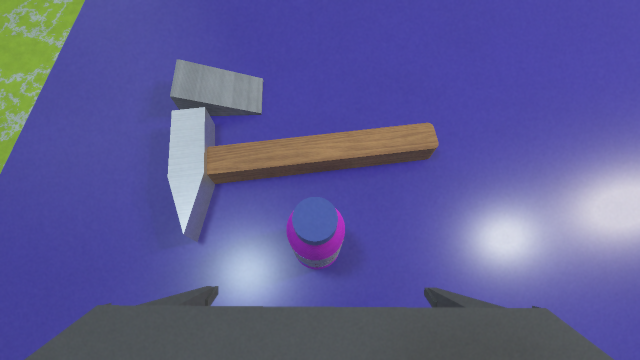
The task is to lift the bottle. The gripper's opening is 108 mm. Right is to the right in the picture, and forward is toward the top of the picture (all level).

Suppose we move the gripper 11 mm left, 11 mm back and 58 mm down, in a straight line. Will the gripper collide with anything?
No.

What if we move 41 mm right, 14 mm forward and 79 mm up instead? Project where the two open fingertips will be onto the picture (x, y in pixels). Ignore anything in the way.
(280, 226) and (627, 228)

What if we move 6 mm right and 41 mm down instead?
(247, 293) and (414, 294)

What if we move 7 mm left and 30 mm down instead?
(221, 292) and (397, 294)

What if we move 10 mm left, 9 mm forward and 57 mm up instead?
(148, 254) and (441, 256)
